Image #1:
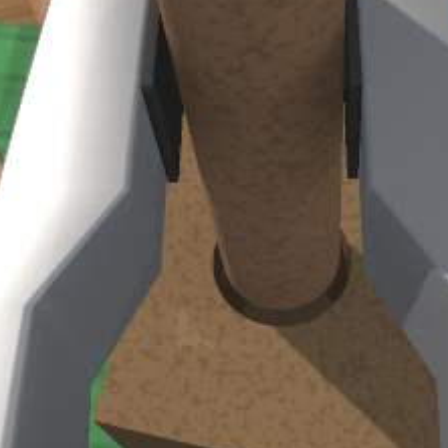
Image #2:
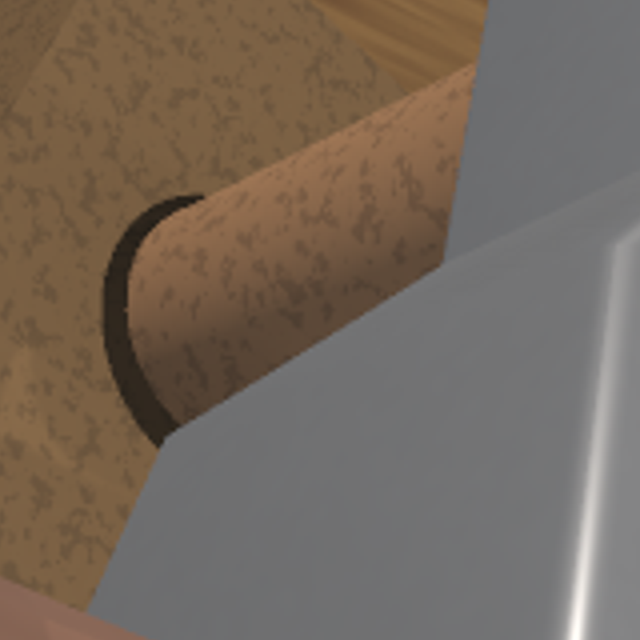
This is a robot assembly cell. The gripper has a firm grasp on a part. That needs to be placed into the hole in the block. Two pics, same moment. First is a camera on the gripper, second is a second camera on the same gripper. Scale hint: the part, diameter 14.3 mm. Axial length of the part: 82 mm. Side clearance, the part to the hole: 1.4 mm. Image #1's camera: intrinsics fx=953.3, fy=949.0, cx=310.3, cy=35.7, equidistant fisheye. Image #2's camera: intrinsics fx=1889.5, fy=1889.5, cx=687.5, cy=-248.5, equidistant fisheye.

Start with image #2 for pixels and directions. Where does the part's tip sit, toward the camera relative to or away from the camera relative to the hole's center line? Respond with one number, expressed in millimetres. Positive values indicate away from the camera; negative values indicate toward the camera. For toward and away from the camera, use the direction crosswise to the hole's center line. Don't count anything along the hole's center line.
0.4
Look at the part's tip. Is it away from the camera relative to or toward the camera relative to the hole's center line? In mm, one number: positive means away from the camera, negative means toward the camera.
0.4
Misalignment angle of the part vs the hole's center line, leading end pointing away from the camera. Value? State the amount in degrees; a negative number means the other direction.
0
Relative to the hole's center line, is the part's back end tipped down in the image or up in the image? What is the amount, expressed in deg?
0°
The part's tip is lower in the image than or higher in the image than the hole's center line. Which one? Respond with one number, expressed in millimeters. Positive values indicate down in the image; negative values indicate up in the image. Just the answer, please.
-0.6
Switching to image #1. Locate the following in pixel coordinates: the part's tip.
(281, 255)
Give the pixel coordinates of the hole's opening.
(281, 261)
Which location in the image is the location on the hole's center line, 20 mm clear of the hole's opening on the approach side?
(273, 189)
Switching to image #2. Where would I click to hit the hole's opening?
(230, 342)
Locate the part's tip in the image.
(233, 330)
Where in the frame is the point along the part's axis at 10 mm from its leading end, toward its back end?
(353, 280)
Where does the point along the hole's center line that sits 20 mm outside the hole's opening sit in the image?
(487, 235)
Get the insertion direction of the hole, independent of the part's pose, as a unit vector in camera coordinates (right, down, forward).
[-0.76, 0.45, 0.47]
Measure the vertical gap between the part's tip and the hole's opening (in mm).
0.2
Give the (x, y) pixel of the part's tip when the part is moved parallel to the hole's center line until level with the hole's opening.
(231, 330)
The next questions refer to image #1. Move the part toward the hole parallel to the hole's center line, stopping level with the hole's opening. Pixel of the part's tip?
(281, 256)
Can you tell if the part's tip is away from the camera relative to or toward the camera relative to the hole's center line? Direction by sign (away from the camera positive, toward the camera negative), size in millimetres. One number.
0.7
